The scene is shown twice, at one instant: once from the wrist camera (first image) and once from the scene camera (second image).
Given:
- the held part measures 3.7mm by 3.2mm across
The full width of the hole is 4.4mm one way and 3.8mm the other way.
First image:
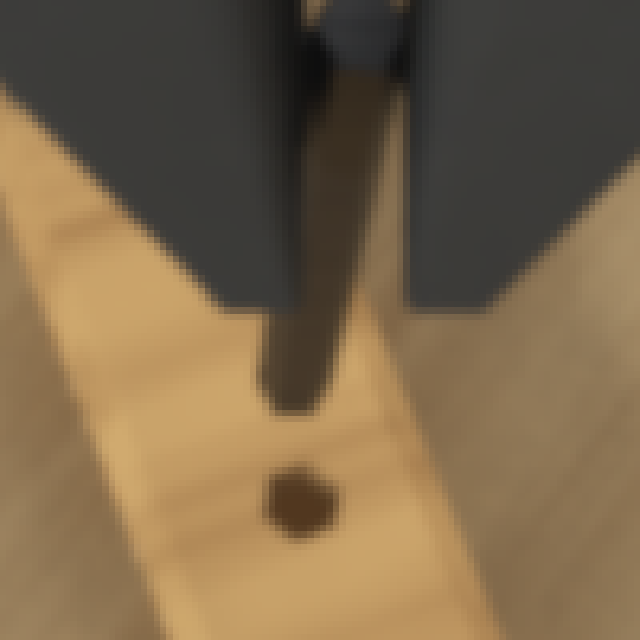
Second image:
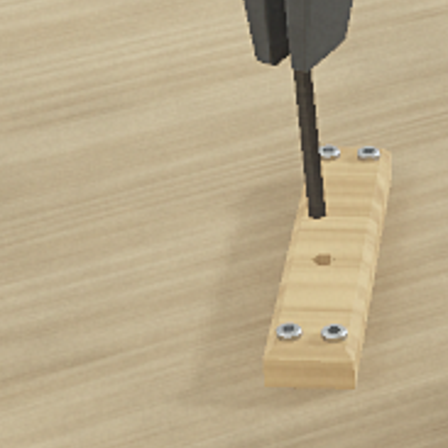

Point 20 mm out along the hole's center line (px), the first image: (307, 382)
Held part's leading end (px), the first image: (293, 385)
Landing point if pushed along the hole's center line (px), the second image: (319, 267)
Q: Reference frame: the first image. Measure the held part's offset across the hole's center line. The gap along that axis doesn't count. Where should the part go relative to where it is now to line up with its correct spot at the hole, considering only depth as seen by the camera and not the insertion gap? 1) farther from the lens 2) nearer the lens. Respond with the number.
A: 2
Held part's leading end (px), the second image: (317, 215)
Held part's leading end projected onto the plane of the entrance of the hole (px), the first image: (291, 450)
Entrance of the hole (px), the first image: (301, 501)
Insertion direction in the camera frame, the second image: [0.02, 0.84, 0.55]
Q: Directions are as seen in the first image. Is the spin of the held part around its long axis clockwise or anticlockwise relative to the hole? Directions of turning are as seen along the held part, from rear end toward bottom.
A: Clockwise
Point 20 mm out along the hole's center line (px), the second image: (320, 163)
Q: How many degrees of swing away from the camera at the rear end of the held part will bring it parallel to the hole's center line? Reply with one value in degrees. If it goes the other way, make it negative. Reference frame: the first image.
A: -1.4
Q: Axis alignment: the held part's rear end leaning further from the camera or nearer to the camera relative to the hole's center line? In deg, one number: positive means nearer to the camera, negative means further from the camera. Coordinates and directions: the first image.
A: -1.4
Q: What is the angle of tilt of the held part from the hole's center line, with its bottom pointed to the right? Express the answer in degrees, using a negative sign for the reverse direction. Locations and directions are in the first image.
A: -2.9
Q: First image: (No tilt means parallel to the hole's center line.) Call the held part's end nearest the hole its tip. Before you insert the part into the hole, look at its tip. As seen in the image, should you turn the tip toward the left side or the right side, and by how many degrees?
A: The right side, 2.9 degrees
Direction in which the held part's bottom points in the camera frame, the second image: [0.07, 0.84, 0.55]
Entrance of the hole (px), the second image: (323, 259)
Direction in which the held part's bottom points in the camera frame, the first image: [-0.09, 0.19, 0.98]
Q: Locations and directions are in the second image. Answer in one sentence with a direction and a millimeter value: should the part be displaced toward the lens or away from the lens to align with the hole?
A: It should be displaced 2.7 mm away from the lens.
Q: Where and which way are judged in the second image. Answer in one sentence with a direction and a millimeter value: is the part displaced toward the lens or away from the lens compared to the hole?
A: It is displaced 2.7 mm toward the lens.
